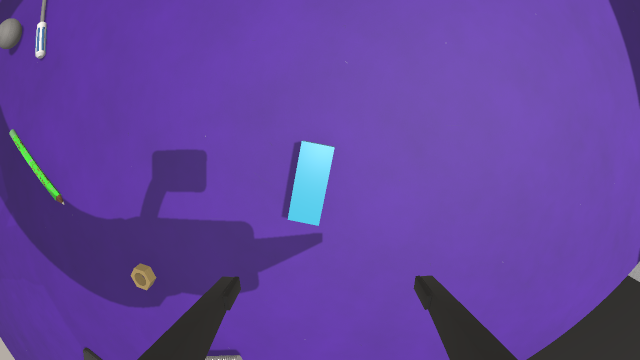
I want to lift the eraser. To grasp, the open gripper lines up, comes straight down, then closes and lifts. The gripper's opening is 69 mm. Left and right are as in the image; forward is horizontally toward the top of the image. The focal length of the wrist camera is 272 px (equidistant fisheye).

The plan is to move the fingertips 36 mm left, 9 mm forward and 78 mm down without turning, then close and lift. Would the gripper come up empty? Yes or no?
Yes
